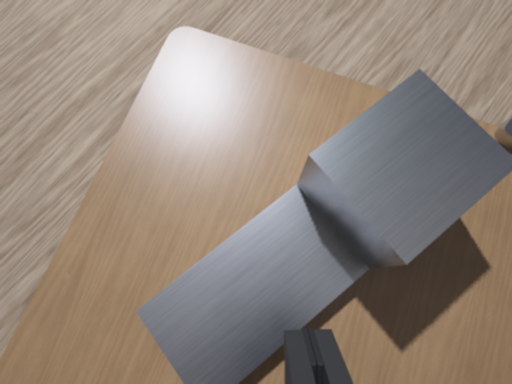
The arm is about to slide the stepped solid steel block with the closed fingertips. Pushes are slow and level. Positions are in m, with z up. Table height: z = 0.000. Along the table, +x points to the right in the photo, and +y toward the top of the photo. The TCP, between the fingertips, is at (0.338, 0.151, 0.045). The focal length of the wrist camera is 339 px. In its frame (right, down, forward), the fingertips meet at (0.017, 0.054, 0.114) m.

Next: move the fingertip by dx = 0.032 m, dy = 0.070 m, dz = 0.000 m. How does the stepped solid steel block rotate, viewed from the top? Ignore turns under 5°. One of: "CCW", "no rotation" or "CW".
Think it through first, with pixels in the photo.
The push goes from (307, 353) to (383, 157).
In the photo, it goes mostly up.
The center of mass is at (355, 206). Projected to the push's height, it's at (373, 192).
The push's line passes through the center of mass.
Pushing up, through the center of mass, slides it with almost no turn.
Answer: no rotation

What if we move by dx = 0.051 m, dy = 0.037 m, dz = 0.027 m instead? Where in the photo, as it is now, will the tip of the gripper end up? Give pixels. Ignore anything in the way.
(495, 232)

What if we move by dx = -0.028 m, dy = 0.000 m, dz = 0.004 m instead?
(222, 355)
